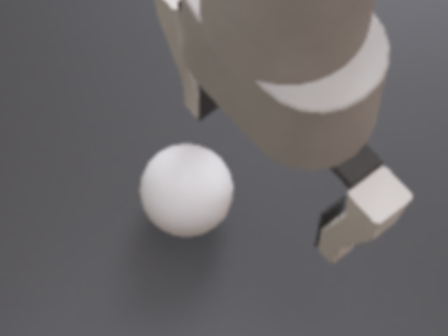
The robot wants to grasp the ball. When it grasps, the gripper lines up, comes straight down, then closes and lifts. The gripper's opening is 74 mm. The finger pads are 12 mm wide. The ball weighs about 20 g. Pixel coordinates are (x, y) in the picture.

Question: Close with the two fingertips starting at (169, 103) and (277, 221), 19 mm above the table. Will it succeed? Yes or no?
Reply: No
